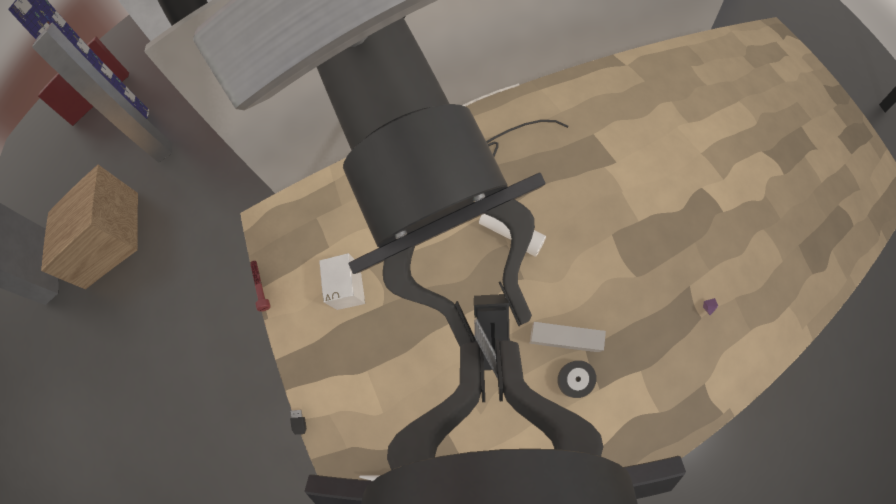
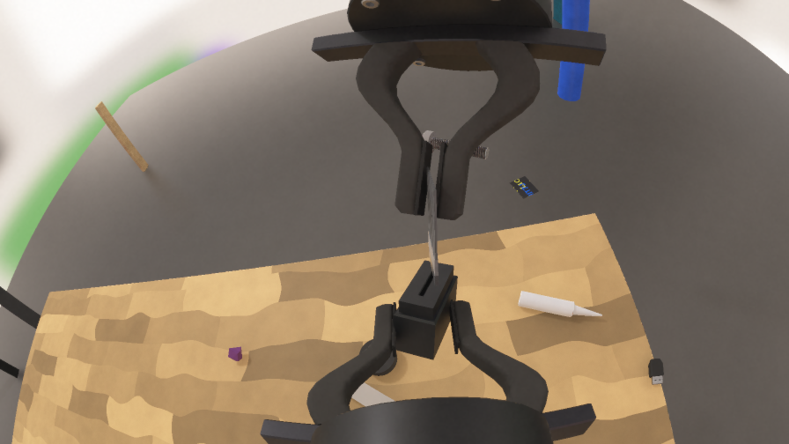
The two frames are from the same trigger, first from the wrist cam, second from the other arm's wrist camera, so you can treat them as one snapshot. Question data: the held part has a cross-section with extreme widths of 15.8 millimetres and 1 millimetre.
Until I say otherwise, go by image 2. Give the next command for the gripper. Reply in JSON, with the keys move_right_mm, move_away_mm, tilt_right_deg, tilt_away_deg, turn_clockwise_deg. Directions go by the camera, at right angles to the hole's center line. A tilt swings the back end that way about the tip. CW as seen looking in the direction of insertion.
{"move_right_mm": -1.6, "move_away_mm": 7.3, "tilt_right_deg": 2, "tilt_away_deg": 6, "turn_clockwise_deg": 25}

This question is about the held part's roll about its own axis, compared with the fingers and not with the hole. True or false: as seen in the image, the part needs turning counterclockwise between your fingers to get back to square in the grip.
False

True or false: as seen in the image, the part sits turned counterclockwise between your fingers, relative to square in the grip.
True
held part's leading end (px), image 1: [484, 335]
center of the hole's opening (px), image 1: [493, 341]
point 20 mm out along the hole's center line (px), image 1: [495, 359]
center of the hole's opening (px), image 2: [428, 282]
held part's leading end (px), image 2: [433, 269]
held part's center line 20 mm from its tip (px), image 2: [432, 215]
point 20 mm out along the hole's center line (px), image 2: [429, 232]
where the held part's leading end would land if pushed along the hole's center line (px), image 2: [432, 294]
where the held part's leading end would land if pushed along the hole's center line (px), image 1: [483, 327]
